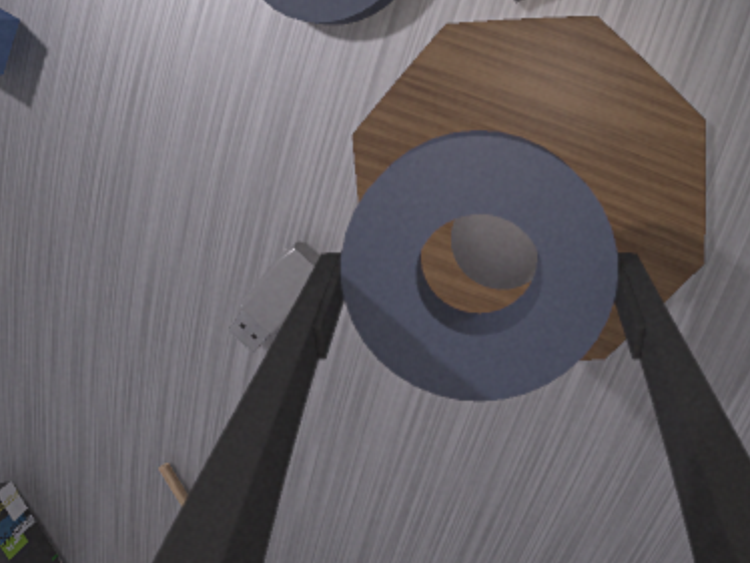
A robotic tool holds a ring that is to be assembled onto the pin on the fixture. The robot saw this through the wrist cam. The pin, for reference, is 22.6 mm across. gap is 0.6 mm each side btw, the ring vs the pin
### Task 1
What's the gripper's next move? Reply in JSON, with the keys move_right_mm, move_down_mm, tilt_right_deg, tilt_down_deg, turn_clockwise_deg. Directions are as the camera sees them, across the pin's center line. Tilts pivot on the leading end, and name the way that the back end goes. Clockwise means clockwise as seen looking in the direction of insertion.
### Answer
{"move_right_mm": 3.5, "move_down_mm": -0.8, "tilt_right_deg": -6, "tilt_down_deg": 0, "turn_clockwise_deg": 0}

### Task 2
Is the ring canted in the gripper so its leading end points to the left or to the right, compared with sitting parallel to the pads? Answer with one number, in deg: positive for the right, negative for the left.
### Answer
0.0
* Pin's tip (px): (501, 240)
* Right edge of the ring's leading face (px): (605, 258)
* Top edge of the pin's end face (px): (501, 190)
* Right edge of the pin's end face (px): (552, 242)
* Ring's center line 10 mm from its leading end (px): (479, 272)
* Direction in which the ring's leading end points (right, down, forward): [0.00, -0.30, 0.95]

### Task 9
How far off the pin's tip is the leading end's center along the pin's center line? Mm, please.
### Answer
Hard to tell from nearly end-on: about 0 to 16 mm. A side view would help.
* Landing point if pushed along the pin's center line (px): (485, 244)
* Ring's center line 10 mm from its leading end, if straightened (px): (473, 272)
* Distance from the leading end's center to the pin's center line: 3.6 mm
